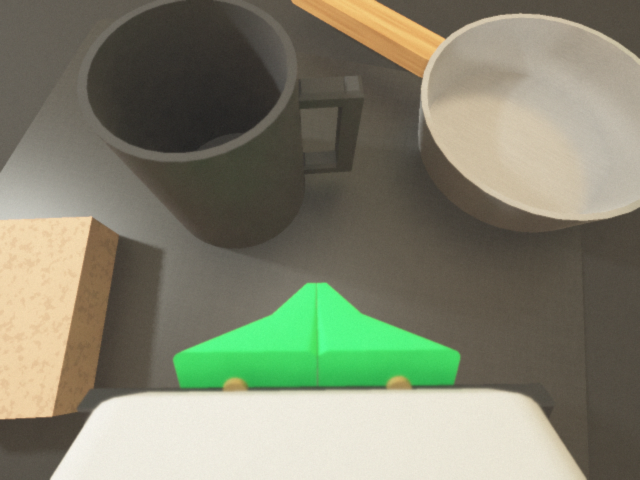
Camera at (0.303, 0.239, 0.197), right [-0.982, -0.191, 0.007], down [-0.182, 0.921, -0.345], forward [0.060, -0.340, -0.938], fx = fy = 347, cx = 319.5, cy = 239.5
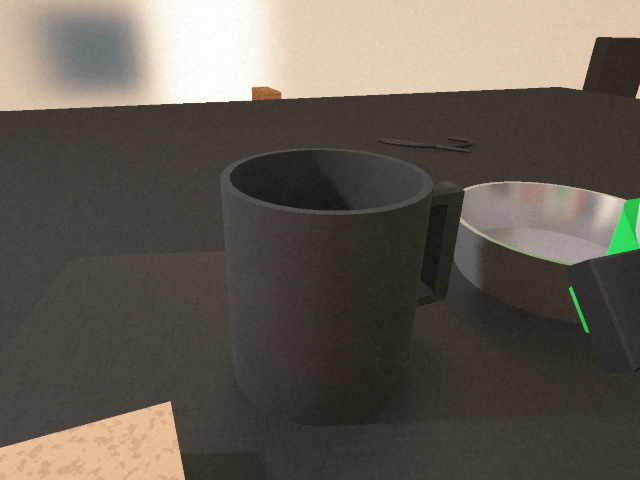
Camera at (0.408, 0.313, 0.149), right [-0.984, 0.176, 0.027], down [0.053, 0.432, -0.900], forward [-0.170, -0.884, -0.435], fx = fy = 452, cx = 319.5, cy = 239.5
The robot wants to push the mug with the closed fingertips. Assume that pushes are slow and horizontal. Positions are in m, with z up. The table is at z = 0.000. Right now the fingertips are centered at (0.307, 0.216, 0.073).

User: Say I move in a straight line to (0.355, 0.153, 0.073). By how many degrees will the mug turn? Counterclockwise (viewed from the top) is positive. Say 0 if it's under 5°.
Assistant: 0
